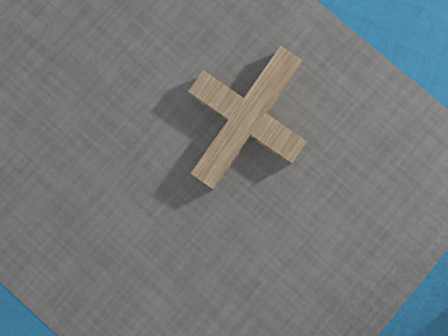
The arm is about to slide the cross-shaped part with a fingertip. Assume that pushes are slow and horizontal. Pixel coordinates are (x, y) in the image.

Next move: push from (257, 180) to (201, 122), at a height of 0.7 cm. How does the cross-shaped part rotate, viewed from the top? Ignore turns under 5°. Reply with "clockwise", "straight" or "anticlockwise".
clockwise
